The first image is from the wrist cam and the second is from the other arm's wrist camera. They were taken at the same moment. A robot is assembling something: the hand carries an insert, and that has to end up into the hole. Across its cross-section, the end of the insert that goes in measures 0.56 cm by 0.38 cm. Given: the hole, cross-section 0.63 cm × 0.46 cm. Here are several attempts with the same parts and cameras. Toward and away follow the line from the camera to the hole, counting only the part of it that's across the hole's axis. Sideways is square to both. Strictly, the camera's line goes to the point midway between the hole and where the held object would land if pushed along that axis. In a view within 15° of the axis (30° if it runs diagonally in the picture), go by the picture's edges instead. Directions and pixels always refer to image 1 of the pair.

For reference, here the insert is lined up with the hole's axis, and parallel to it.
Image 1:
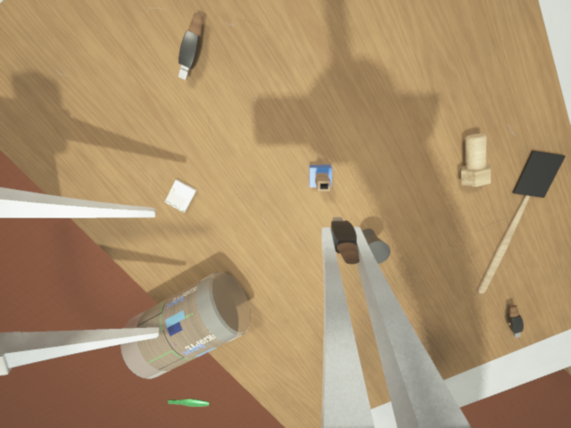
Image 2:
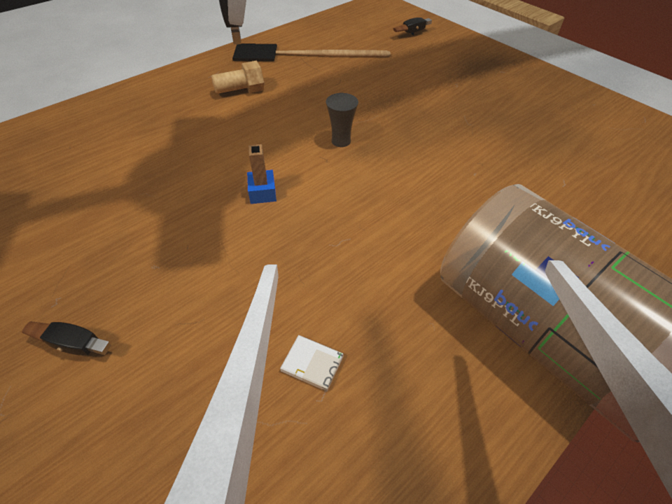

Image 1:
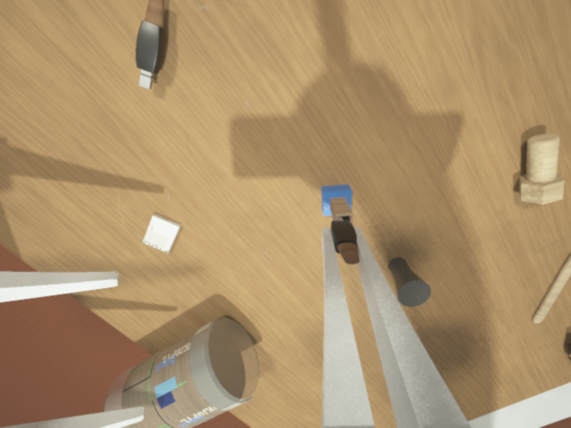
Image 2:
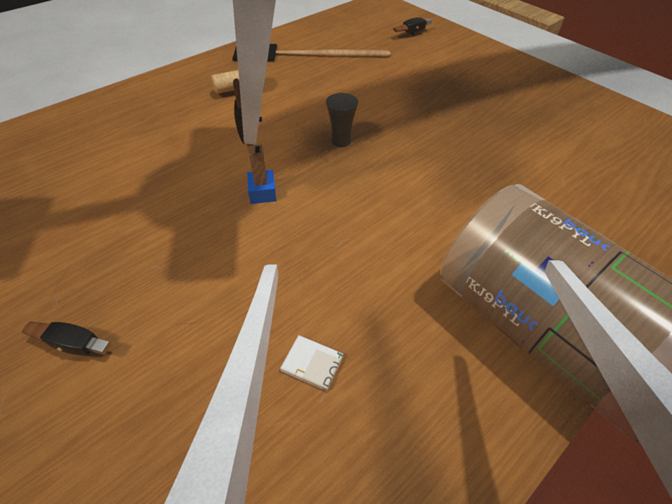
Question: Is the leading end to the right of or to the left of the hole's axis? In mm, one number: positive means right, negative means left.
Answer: -4

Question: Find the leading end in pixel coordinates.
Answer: (336, 220)

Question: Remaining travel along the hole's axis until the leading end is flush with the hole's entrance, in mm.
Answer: 3 mm

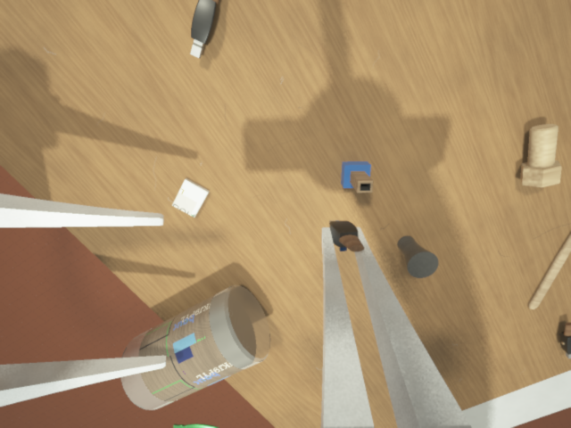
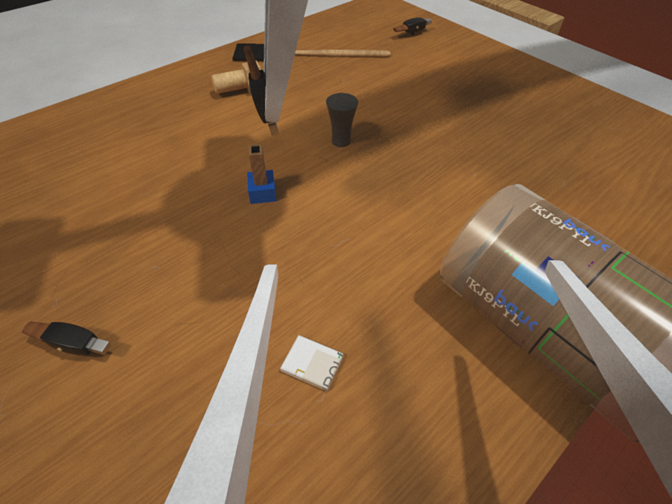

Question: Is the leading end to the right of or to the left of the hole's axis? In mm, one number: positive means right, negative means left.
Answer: -27

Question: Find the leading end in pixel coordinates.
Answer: (334, 223)

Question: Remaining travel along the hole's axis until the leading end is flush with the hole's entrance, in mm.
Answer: 28 mm
